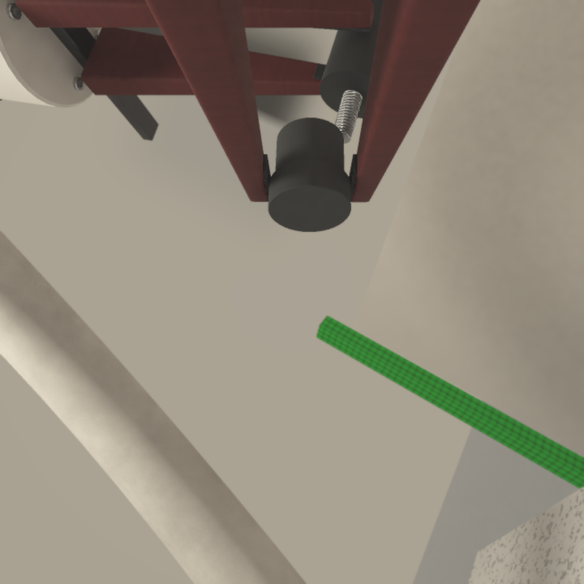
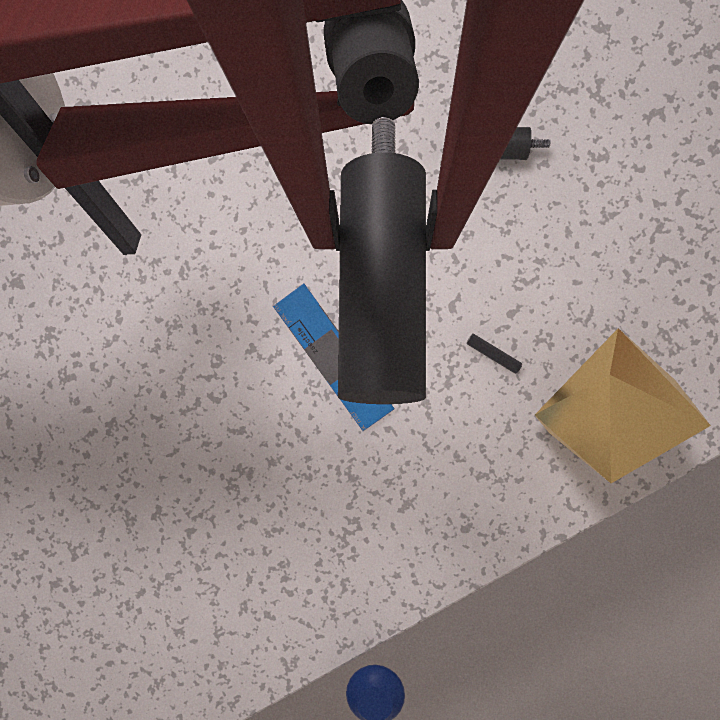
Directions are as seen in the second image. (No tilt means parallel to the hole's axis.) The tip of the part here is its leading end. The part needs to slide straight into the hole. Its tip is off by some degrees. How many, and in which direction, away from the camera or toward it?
15 degrees, toward the camera.
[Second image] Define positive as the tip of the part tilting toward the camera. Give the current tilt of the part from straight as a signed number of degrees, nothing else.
15
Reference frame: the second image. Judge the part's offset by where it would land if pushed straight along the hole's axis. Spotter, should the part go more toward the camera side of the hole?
Yes
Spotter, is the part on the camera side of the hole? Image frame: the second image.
No
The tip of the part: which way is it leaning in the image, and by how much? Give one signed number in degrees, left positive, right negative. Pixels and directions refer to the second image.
-10°
